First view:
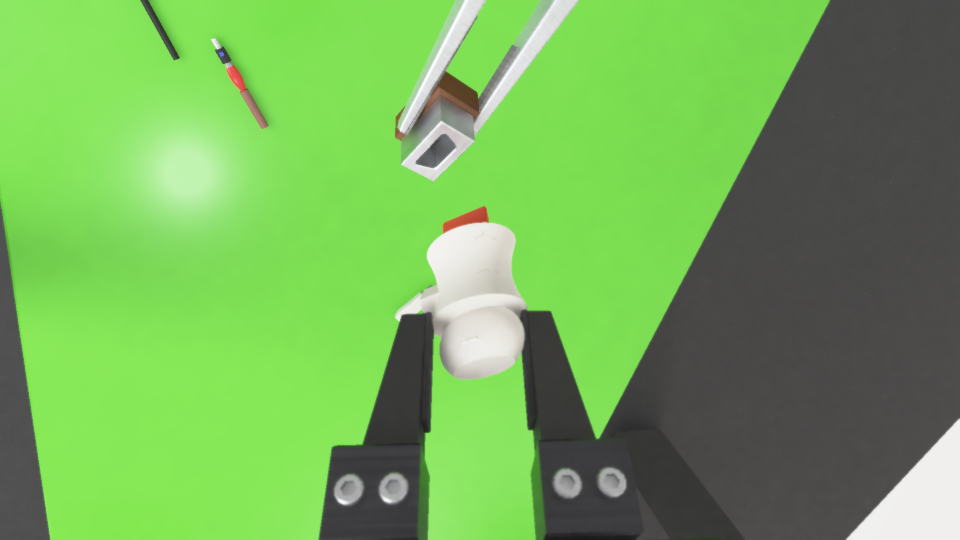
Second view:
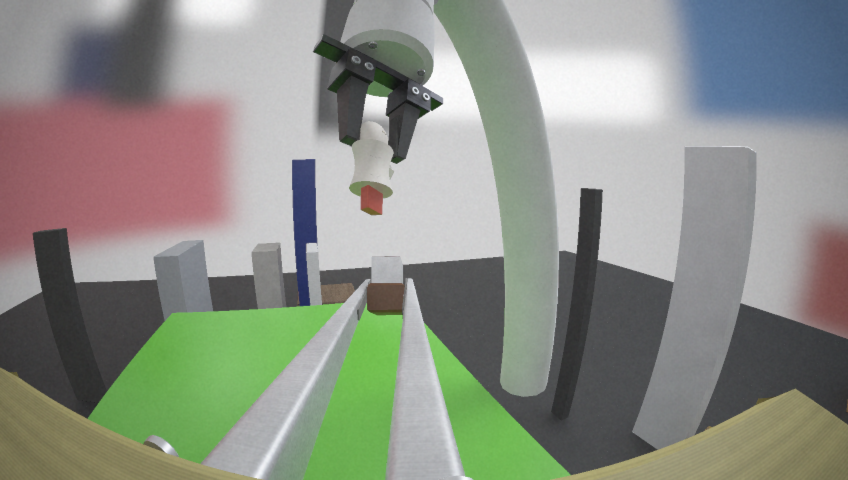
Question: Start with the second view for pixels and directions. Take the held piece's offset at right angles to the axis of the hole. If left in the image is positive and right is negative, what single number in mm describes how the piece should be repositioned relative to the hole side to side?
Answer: -9 mm
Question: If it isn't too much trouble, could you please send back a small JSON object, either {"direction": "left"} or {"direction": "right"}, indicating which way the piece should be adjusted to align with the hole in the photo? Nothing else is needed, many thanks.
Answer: {"direction": "right"}
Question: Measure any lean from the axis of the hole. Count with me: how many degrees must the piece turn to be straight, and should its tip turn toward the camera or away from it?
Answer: 3 degrees, toward the camera.
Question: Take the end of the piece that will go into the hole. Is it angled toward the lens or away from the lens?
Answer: Away from the lens
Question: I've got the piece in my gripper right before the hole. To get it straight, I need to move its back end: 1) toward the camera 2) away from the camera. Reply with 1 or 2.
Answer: 2
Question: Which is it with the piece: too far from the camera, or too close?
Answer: Too close to the camera, 1 mm.
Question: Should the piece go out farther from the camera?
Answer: Yes
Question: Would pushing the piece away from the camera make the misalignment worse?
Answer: No
